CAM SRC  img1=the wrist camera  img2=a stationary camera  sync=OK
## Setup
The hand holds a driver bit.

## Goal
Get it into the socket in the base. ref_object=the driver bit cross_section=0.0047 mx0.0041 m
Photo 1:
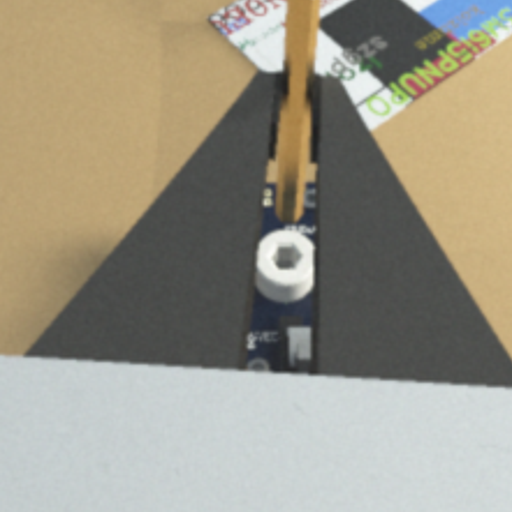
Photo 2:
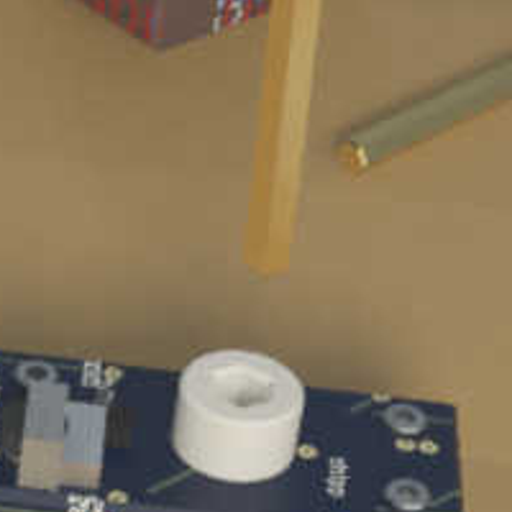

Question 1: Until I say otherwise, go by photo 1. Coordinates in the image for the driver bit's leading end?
x=288, y=213
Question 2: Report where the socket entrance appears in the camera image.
x=285, y=256
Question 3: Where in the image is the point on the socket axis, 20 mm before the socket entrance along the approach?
x=288, y=195
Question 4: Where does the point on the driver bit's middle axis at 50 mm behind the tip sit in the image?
x=301, y=29
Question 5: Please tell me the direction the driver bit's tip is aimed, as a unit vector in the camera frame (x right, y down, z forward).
[-0.05, 0.67, 0.74]
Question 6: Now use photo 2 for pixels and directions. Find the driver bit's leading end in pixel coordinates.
x=265, y=262
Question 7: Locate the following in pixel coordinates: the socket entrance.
x=242, y=385
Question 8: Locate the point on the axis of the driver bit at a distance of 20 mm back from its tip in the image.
x=288, y=69
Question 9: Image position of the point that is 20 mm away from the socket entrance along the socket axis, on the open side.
x=272, y=205
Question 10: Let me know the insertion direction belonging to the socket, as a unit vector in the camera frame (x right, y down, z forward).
[-0.09, 0.80, 0.60]
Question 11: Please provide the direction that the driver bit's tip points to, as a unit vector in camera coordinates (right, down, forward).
[-0.05, 0.80, 0.60]
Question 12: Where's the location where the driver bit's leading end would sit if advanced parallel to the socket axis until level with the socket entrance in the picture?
x=244, y=388
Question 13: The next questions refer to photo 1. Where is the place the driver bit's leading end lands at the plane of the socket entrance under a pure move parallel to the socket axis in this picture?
x=286, y=255
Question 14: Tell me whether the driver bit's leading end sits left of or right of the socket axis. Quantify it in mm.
right, 0.3 mm
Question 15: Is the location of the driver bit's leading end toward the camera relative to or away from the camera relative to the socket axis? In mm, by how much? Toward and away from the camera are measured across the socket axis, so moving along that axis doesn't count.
away, 0.2 mm
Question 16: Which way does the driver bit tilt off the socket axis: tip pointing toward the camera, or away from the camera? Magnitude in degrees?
away, 2.2 deg
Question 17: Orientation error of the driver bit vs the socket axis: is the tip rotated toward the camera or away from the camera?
away
